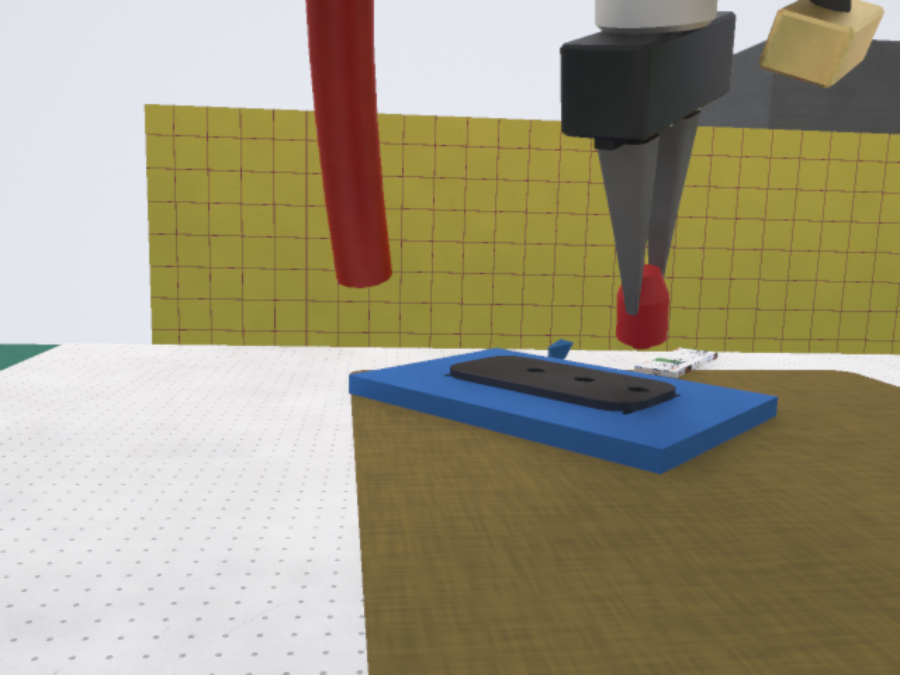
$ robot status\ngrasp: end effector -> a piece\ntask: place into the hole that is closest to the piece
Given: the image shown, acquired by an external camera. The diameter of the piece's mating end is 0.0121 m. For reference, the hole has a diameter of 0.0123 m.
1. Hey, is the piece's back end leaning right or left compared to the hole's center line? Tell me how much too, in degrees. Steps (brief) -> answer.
Tip at (641, 344)
30 mm back along its center line: (642, 296)
If it were straight, that would be at (644, 292)
The difference has a component of 1.5 px left
At about 1.85 px/mm, that's 1.5 / 1.85 = 0.8 mm
Its back end leans asin(0.8 / 30) = 2° that way, so its tip points right
Answer: Left, 2°
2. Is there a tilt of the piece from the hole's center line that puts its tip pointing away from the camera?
Yes
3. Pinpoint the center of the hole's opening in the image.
(638, 389)
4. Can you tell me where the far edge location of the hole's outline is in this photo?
(638, 387)
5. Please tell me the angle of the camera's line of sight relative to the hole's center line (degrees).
78°
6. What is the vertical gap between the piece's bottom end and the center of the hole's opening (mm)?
25.8 mm
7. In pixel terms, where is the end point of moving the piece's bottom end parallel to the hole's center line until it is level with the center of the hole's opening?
(638, 389)
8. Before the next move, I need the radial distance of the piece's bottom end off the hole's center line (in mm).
0.0 mm
